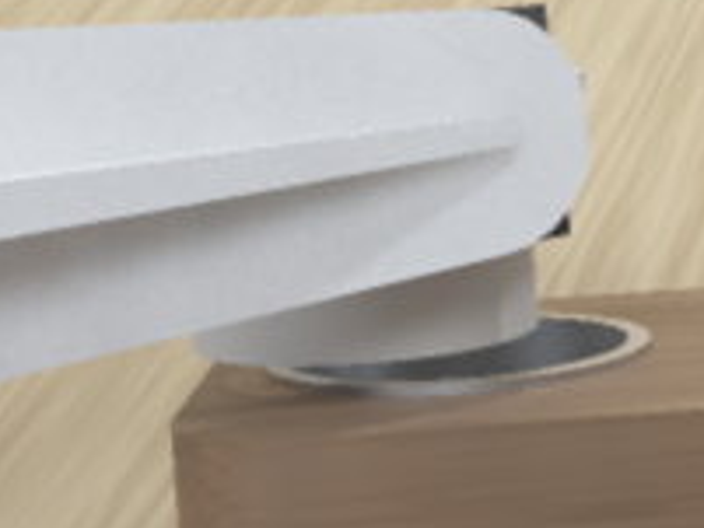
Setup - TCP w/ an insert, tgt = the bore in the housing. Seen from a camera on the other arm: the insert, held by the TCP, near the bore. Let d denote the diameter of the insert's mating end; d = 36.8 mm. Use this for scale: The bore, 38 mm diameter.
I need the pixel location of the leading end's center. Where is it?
[367, 333]

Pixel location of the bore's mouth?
[459, 346]

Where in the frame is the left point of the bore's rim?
[285, 359]

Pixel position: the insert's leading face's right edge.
[537, 320]

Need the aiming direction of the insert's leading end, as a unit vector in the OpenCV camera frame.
[0.05, 1.00, 0.07]

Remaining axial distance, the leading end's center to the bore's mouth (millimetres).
3.0 mm

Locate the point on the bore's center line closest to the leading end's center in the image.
[457, 319]

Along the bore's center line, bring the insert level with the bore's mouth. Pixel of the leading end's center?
[368, 360]

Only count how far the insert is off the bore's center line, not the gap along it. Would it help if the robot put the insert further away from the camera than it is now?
Yes

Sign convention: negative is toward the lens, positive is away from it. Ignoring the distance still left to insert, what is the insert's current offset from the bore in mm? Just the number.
-4.6

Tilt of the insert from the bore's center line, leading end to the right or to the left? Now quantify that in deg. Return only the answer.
0°

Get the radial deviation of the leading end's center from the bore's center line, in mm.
10.9
